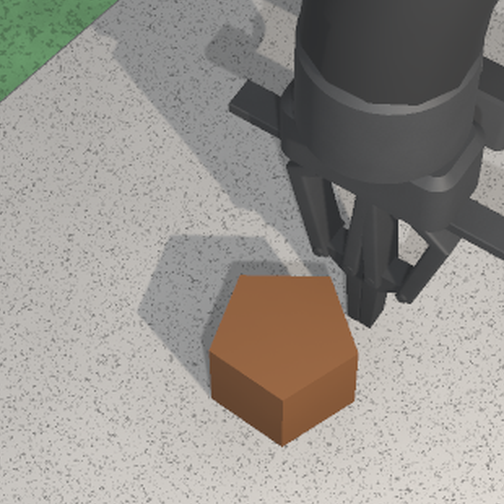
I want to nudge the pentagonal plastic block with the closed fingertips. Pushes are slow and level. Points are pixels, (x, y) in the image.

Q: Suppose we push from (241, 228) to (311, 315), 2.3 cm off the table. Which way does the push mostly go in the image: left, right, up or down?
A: down

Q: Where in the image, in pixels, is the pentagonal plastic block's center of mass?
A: (283, 355)

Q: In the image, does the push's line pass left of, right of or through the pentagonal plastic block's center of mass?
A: Right of it

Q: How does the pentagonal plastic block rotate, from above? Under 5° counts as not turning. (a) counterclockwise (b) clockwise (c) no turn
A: b
